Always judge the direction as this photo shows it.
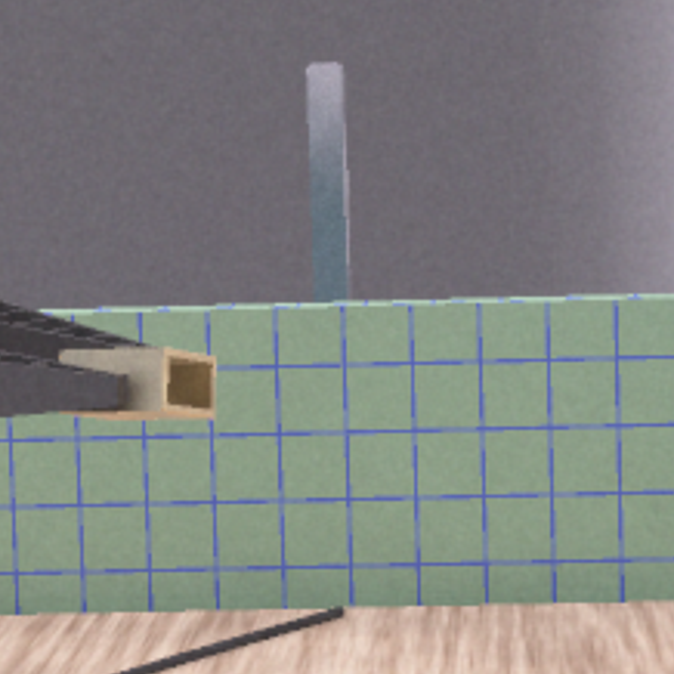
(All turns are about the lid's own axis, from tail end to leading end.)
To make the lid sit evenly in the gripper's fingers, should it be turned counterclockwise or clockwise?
counterclockwise
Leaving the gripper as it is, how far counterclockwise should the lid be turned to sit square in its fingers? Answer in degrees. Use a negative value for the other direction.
12
